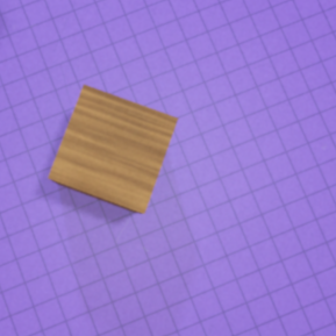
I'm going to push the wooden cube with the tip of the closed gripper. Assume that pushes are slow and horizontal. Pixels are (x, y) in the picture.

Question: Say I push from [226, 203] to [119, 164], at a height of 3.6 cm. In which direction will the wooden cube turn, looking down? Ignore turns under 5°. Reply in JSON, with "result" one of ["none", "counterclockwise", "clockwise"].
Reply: {"result": "clockwise"}
